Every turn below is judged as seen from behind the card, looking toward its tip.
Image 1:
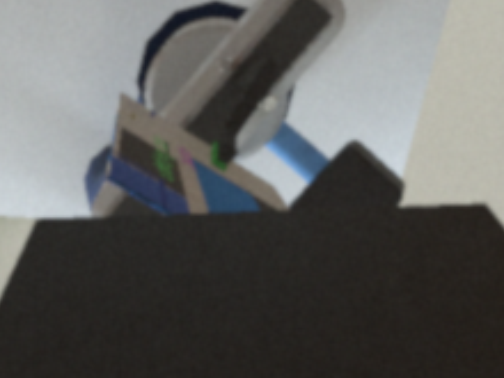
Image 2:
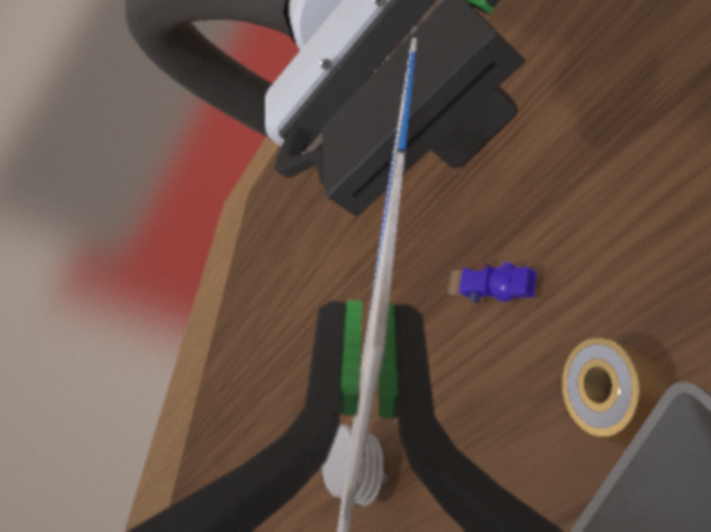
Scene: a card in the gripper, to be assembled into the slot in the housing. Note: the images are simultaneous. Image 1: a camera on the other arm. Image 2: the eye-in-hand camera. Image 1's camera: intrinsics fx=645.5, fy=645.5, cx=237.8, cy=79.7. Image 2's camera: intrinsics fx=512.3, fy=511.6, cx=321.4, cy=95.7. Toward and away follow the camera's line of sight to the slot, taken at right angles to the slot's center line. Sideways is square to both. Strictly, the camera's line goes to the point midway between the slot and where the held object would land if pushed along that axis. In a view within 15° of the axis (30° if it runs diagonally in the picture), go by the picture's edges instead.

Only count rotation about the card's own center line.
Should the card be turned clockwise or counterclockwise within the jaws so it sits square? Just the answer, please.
Counterclockwise
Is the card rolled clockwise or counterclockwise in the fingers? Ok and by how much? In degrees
Clockwise, 6 degrees
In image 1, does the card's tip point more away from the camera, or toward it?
Toward
